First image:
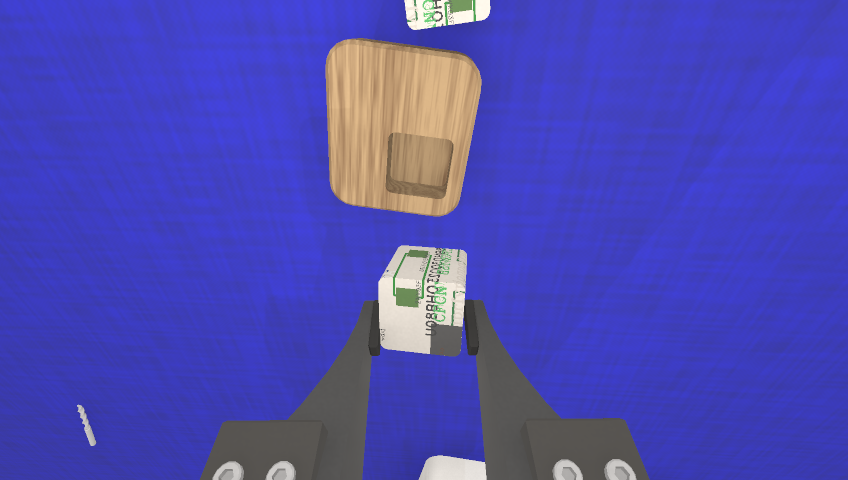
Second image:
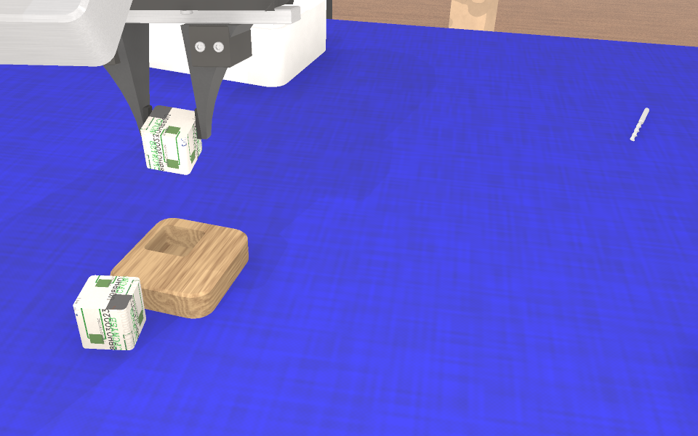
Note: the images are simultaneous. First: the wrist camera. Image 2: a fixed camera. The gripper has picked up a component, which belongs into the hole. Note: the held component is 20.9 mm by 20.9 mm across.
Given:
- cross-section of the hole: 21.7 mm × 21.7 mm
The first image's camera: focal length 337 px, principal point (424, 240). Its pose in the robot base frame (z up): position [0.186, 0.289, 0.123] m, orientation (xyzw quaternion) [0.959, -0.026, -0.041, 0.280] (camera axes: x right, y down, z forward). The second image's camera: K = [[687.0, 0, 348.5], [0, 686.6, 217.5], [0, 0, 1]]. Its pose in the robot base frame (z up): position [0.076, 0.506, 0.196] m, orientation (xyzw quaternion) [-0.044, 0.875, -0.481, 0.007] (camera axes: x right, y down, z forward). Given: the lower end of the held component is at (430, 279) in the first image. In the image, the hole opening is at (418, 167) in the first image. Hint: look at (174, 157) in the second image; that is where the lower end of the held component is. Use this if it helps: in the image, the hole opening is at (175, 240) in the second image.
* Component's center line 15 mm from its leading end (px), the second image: (171, 132)
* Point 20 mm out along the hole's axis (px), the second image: (170, 203)
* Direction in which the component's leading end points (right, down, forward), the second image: [-0.07, 0.70, 0.71]
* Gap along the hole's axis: 30.5 mm
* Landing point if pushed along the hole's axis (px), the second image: (181, 212)
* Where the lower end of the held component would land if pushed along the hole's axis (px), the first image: (434, 228)
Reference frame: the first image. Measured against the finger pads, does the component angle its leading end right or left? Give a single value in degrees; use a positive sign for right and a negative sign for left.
+8
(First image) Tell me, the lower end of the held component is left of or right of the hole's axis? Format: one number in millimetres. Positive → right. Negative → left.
+8.6
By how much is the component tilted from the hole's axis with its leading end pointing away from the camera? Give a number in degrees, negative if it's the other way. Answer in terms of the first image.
+12
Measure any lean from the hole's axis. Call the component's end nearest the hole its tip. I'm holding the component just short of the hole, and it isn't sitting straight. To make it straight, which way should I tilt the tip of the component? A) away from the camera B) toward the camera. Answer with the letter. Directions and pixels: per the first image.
B
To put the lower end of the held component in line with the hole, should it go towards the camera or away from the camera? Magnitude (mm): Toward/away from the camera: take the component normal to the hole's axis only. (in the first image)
23.2 mm towards
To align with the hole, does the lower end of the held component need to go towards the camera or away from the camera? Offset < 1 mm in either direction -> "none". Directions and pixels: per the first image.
Towards
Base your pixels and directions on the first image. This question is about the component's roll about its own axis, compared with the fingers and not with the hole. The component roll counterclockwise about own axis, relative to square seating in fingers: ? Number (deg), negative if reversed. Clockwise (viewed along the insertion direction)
-2
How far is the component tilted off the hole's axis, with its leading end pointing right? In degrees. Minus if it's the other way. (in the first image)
+6
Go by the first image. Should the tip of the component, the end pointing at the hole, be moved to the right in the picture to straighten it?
No
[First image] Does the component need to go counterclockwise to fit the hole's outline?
No
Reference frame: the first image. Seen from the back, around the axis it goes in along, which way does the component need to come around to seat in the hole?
Clockwise
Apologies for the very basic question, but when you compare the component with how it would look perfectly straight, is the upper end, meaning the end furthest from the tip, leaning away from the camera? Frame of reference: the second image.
No
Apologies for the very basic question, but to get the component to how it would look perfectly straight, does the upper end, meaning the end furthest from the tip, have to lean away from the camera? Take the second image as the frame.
Yes
